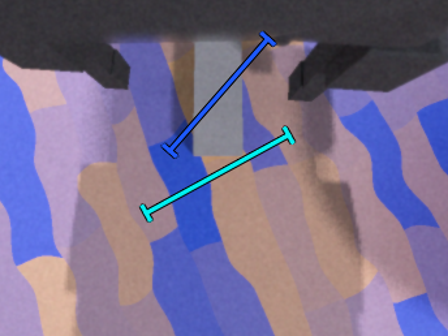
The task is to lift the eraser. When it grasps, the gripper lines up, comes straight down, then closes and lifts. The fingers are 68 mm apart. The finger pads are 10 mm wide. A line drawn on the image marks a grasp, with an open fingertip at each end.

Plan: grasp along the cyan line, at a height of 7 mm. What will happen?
It slips out as the fingers close.
